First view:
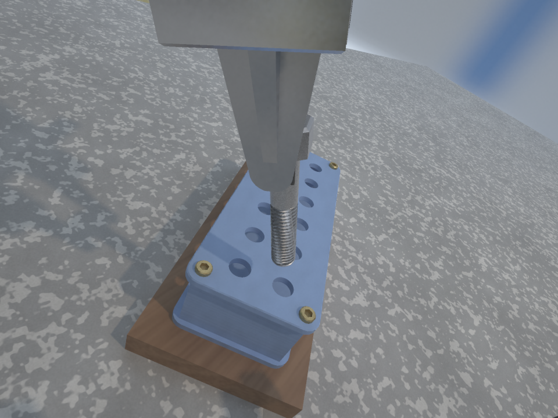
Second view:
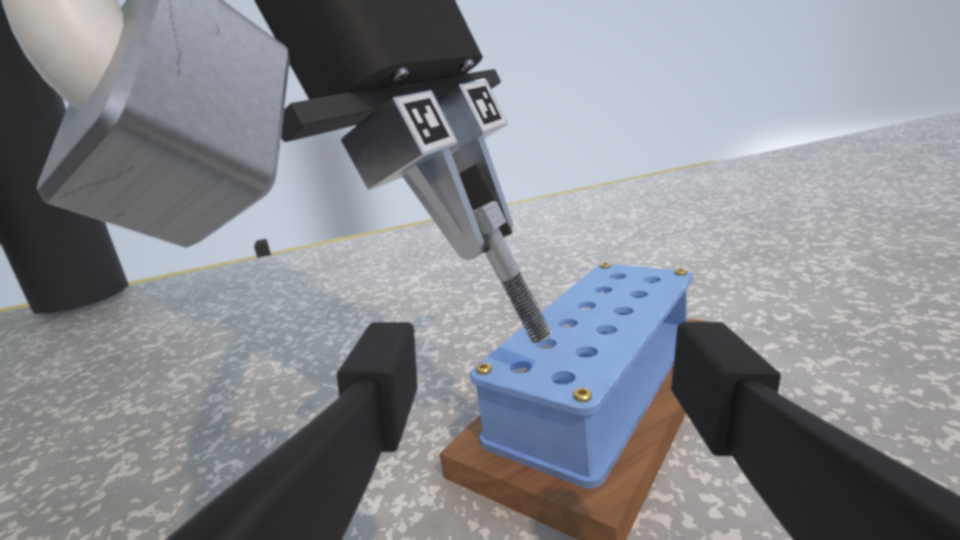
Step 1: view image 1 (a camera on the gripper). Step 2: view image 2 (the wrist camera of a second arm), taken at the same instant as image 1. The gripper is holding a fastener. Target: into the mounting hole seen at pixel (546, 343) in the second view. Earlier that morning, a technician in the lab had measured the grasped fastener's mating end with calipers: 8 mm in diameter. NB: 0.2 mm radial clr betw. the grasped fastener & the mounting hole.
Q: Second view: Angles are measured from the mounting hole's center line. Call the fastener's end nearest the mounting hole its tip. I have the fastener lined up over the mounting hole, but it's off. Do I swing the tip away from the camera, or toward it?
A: Away from the camera.
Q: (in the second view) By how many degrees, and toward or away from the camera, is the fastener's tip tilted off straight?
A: 7 degrees, toward the camera.
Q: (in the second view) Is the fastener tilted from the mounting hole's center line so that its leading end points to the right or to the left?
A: right
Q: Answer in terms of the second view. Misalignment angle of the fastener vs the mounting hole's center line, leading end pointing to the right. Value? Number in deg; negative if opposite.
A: 20
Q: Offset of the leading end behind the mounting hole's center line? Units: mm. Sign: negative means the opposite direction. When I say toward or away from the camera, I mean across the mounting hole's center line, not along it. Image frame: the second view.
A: -23.6
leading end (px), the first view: (283, 258)
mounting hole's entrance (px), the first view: (254, 234)
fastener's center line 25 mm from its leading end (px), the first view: (284, 198)
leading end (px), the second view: (542, 337)
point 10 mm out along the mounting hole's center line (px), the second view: (543, 320)
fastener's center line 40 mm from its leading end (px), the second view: (487, 232)
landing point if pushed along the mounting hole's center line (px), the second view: (546, 376)
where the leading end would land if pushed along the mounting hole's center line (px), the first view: (267, 283)
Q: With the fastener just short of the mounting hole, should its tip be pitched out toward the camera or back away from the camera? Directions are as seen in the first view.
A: Out toward the camera
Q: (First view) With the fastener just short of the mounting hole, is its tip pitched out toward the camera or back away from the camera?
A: Back away from the camera
